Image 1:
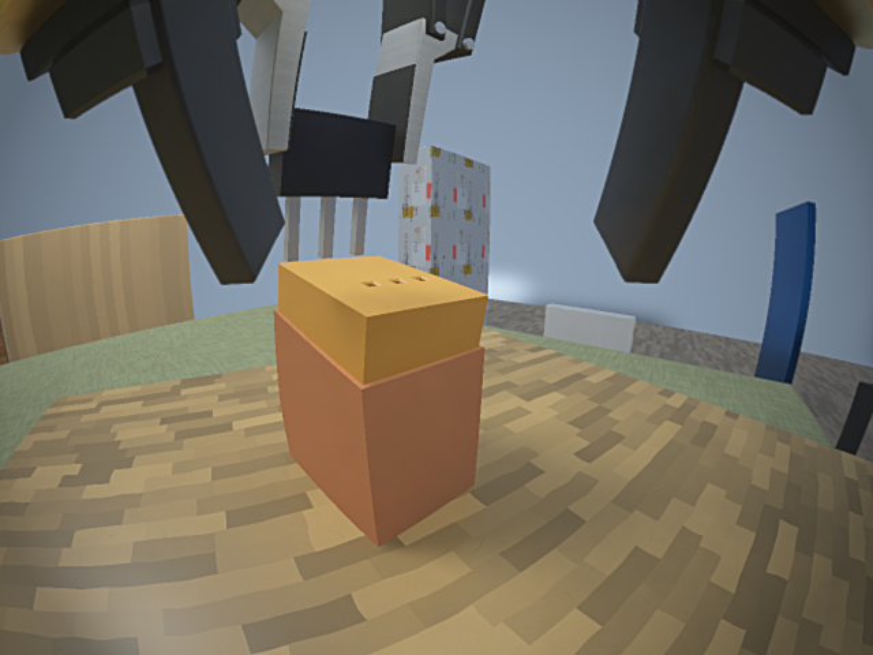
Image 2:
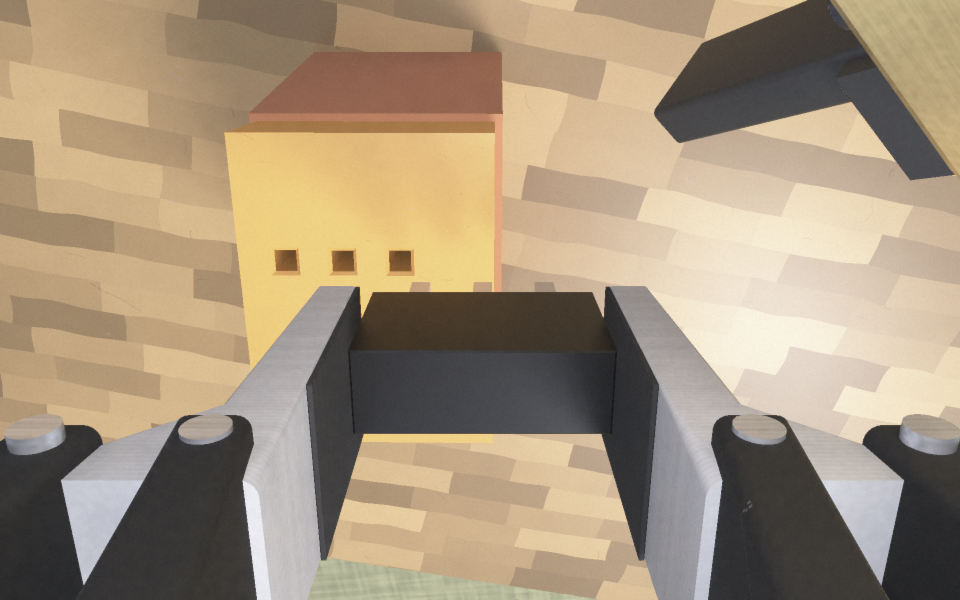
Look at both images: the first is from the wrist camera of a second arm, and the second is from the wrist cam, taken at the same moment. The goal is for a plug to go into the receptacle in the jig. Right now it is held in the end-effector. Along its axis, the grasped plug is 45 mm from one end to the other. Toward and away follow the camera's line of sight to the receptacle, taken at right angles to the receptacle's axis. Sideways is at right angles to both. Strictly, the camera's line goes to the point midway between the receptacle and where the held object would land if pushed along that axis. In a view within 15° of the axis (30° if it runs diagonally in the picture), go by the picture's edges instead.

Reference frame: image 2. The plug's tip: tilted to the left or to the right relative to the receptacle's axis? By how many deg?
1° left
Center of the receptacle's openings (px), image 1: (397, 281)
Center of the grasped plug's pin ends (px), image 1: (325, 257)
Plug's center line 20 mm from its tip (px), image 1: (328, 195)
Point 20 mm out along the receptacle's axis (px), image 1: (403, 228)
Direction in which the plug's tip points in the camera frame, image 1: [-0.12, 0.92, 0.37]
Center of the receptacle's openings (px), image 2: (342, 261)
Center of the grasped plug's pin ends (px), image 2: (482, 290)
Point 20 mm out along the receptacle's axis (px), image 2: (320, 292)
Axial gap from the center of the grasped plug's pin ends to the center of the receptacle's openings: 10.1 mm
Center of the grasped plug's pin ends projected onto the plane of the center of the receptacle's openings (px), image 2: (483, 275)
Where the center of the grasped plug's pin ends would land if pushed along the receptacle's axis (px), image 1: (324, 287)

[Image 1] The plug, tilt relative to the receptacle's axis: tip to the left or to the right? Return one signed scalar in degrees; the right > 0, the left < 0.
1
